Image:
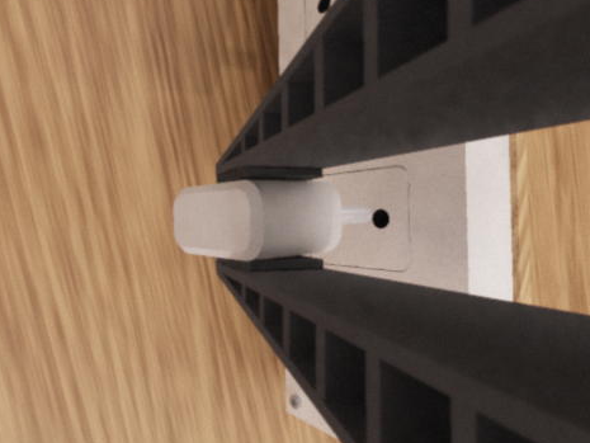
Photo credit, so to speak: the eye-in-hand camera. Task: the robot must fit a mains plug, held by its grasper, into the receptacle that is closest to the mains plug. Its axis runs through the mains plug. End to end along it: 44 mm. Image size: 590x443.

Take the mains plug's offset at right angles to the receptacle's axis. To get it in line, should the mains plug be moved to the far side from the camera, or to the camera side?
To the far side from the camera, 3.6 mm.
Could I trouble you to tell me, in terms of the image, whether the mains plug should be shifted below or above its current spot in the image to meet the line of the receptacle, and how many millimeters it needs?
Below, 1.4 mm
